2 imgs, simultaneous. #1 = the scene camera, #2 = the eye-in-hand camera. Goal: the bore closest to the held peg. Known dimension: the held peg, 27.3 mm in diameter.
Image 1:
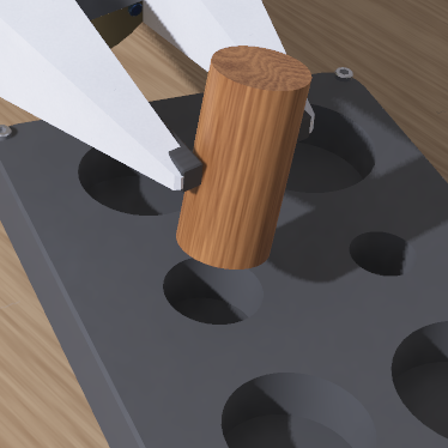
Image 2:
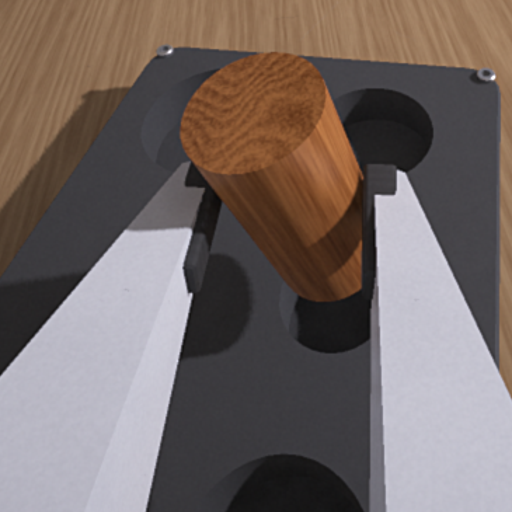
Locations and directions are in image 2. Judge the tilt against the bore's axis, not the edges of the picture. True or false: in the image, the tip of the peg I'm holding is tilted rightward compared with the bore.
True
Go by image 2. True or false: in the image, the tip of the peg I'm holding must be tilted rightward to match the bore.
False
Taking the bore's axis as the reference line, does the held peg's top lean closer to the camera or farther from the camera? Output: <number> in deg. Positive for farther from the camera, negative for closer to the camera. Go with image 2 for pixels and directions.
-3
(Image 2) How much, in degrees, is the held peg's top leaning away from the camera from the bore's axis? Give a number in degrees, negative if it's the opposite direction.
-3
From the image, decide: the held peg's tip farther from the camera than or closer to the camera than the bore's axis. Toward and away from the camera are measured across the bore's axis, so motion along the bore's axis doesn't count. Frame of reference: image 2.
Farther
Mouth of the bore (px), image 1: (213,289)
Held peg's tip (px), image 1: (223,243)
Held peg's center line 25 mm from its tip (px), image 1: (239,167)
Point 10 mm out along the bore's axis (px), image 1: (216,264)
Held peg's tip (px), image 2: (331,245)
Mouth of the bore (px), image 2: (335,294)
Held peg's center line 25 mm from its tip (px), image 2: (301,194)
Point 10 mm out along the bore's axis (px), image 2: (331,275)
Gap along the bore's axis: 20.4 mm
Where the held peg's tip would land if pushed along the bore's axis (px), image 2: (338,285)
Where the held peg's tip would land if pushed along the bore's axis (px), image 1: (215,295)
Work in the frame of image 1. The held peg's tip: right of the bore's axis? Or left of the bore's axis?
Right
